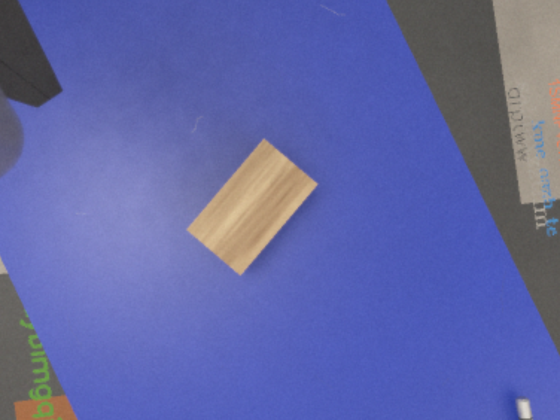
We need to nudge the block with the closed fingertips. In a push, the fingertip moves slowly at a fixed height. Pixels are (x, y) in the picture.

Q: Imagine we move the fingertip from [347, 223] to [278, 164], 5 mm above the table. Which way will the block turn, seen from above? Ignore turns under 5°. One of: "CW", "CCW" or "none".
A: CCW
